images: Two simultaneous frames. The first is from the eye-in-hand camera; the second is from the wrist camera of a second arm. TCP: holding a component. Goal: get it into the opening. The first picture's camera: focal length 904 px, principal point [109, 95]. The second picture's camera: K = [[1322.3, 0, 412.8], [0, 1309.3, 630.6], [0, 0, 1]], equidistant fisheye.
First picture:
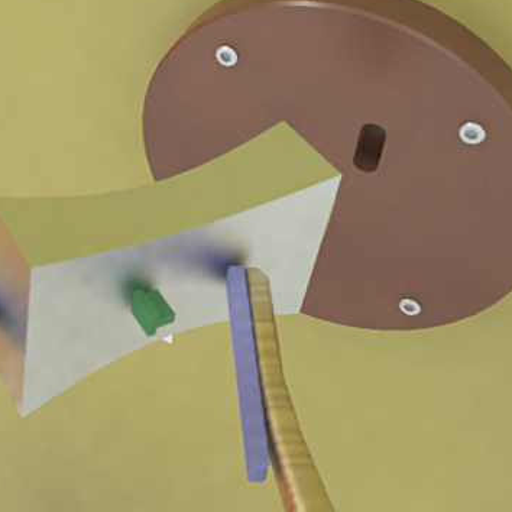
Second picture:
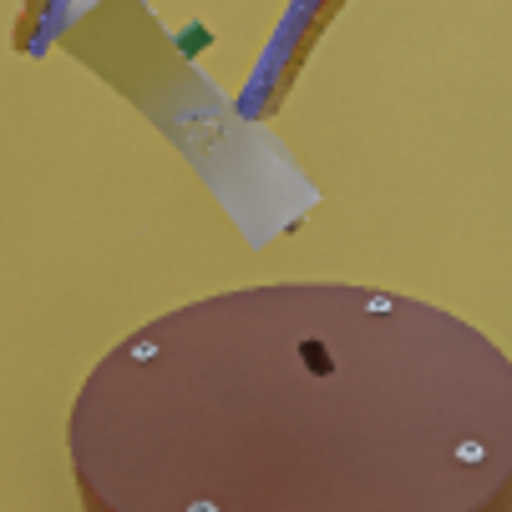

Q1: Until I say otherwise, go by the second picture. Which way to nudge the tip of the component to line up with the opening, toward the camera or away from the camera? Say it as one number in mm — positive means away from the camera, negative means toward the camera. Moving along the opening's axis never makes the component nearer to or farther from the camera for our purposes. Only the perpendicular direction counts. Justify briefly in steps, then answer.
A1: The second picture: tip at [291, 216], opening at [316, 357]
The first picture: tip at [321, 209], opening at [369, 148]
Let g be the gap along the axis, d the offset away from the second picture's camera, and s the offset to the right in the second picture
s ≈ -3.6 mm
In the second picture it looks 25.5 mm out along the axis: 0.82 g + 0.58 d + 0.01 s = 25.5
In the first picture it looks 12.4 mm out along the axis: 0.64 g - 0.76 d + 0.1 s = 12.4
Solving: g = 27.0 mm, d = 5.9 mm
So: -5.9
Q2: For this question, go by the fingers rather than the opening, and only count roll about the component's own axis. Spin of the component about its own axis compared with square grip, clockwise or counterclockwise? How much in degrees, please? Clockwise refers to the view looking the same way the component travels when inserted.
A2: clockwise, 12°
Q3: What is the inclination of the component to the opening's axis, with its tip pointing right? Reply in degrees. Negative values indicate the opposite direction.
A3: 35
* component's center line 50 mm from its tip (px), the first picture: [46, 297]
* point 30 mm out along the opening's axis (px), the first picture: [320, 253]
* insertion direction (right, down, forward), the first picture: [0.47, -0.54, 0.70]
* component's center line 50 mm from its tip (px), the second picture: [105, 16]
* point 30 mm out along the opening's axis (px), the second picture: [312, 217]
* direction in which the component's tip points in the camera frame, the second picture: [0.55, 0.50, 0.68]
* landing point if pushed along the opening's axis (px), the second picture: [296, 340]
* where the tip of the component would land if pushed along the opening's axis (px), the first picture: [366, 118]
